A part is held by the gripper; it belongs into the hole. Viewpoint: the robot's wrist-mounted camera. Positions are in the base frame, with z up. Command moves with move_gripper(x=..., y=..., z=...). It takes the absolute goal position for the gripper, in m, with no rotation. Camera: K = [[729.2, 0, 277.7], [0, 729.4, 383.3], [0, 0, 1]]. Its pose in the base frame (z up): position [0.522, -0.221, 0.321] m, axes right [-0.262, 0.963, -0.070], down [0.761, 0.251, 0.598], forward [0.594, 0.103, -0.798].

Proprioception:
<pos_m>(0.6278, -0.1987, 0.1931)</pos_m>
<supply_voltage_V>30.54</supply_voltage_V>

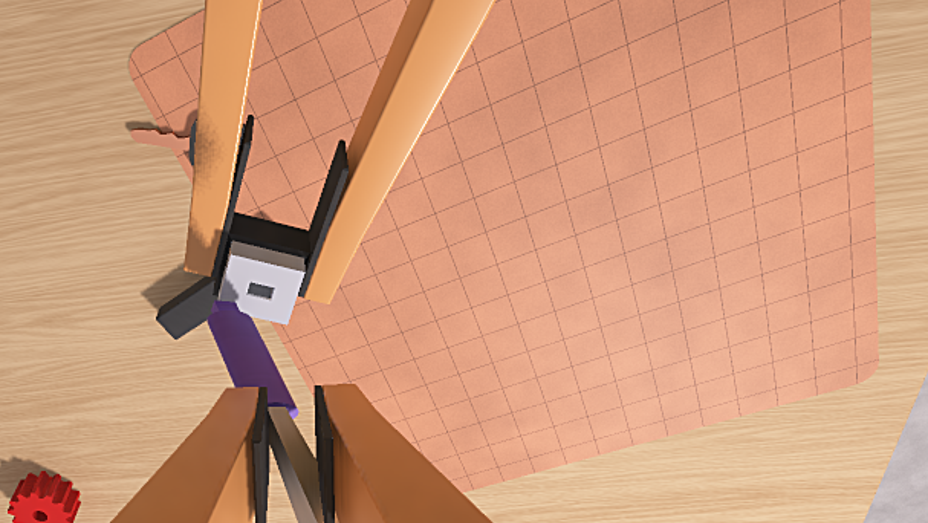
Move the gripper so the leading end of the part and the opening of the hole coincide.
move_gripper(x=0.6212, y=-0.1900, z=0.1913)
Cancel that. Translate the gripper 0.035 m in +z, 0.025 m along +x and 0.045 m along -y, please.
move_gripper(x=0.6528, y=-0.2437, z=0.2281)
